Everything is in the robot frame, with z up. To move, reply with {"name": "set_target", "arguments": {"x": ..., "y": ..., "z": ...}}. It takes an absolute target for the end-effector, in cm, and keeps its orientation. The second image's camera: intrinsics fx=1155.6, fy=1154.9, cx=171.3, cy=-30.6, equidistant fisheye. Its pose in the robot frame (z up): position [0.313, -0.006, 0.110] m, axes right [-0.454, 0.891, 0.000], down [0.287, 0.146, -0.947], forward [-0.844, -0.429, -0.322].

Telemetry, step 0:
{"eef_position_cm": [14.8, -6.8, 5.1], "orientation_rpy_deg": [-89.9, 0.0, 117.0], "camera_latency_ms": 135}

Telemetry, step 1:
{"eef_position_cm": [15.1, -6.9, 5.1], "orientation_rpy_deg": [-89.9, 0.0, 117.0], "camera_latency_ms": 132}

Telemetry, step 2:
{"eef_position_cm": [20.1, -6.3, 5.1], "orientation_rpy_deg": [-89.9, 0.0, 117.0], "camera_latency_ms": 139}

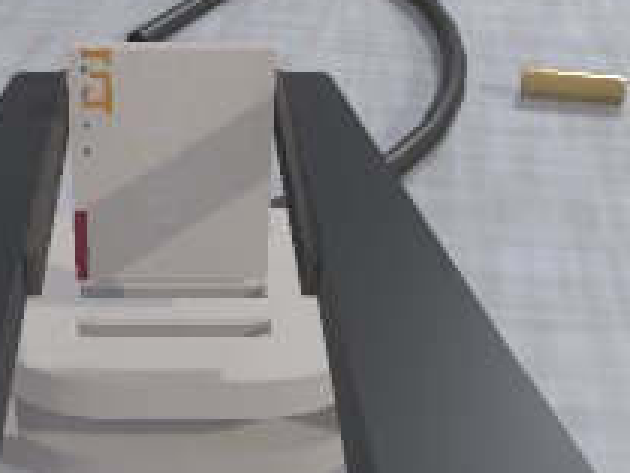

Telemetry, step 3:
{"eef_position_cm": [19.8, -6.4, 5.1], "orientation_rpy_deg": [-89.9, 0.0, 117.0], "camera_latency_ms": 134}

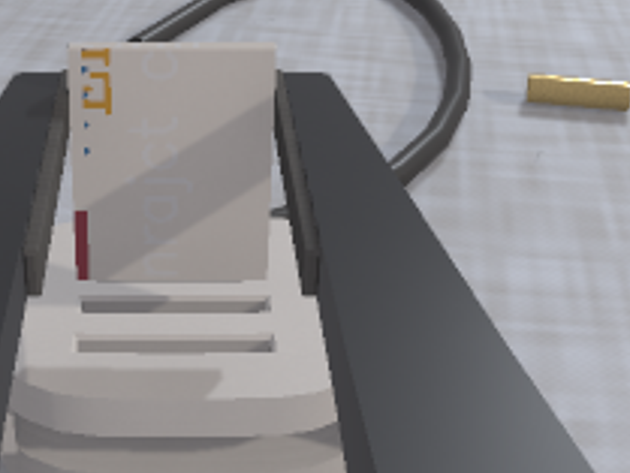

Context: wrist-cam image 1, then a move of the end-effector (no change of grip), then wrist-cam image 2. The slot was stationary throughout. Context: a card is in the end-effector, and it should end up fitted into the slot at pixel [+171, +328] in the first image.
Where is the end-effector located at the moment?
[19.8, -6.4, 5.1]
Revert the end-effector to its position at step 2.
{"name": "set_target", "arguments": {"x": 20.1, "y": -6.3, "z": 5.1}}
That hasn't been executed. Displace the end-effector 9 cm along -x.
{"name": "set_target", "arguments": {"x": 10.8, "y": -6.4, "z": 5.1}}
